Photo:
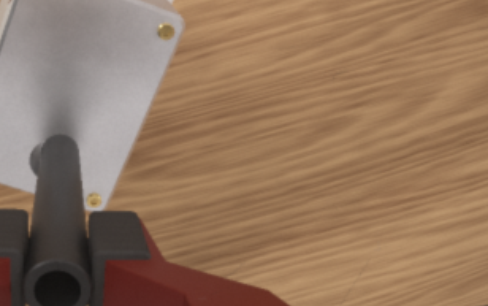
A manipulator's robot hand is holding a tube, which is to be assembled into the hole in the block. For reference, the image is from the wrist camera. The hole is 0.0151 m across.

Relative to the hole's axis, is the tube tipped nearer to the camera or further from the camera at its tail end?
nearer
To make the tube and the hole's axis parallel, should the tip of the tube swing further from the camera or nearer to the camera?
nearer
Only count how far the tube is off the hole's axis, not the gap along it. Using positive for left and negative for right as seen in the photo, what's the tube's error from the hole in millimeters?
-2 mm
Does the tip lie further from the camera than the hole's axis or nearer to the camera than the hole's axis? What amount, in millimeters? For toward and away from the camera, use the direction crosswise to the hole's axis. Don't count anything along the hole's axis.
nearer, 4 mm
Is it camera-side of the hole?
Yes.
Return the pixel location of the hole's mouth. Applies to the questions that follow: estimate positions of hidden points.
(53, 161)
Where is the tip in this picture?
(60, 153)
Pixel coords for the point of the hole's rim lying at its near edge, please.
(54, 139)
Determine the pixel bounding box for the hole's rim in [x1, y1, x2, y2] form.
[29, 139, 78, 182]
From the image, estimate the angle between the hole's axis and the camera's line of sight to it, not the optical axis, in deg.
27°
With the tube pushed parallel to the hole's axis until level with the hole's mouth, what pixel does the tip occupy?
(60, 151)
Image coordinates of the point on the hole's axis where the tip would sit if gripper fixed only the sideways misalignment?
(53, 163)
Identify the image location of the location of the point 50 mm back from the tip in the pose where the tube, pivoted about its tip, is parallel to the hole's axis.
(57, 249)
